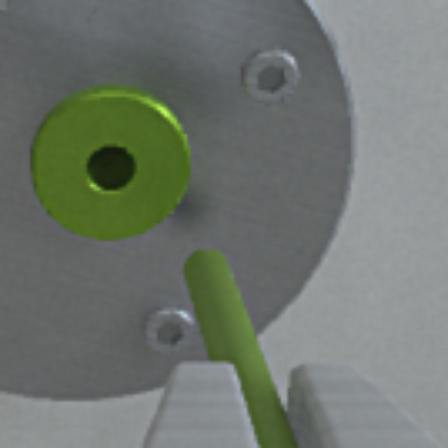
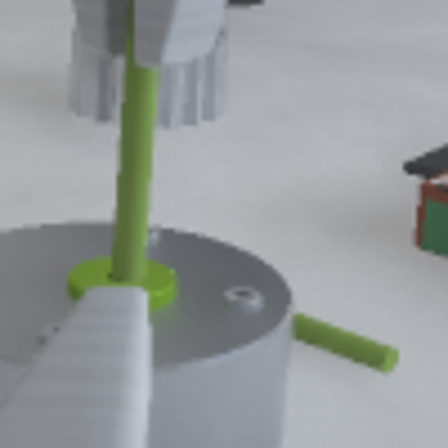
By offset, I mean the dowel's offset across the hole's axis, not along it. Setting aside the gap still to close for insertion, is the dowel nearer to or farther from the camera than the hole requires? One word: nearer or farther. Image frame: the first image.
farther

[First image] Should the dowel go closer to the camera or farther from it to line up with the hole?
Closer

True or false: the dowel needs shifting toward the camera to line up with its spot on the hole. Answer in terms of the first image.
True

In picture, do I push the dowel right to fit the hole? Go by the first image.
No

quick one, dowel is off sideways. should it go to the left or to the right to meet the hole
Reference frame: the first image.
to the left

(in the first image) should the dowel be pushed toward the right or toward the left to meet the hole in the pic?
toward the left

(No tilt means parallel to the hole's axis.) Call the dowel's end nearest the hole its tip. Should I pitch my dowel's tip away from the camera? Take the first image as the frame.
No.

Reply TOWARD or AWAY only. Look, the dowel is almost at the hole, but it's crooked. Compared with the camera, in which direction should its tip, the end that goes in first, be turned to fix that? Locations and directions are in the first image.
TOWARD

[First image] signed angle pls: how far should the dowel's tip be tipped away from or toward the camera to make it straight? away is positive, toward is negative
-3°
